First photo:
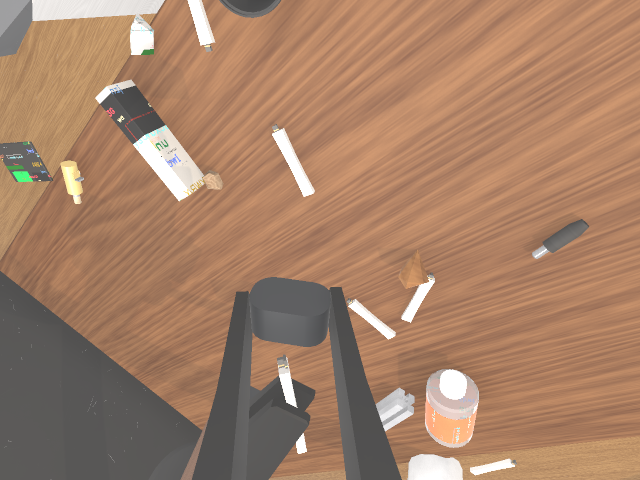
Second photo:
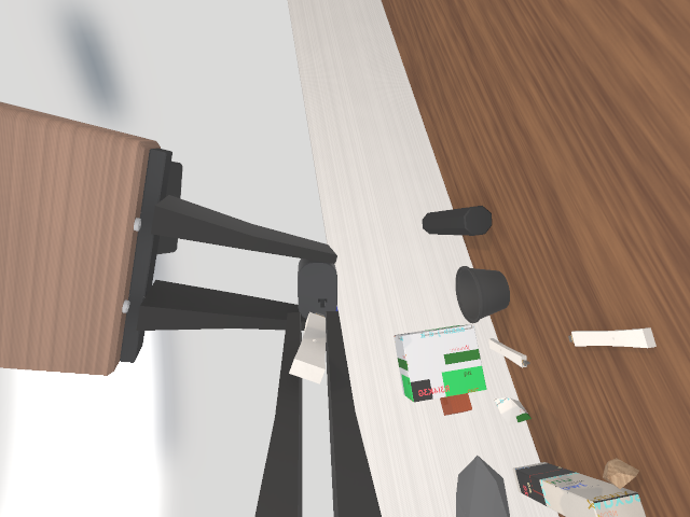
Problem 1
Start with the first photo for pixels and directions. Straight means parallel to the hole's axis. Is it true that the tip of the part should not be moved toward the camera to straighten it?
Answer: No

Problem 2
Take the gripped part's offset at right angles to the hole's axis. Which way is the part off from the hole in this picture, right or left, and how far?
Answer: Right, 1 mm

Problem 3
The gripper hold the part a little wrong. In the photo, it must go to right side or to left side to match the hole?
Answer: Left side

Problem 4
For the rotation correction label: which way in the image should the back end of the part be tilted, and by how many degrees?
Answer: Left, 9°

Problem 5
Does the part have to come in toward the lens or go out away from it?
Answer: out
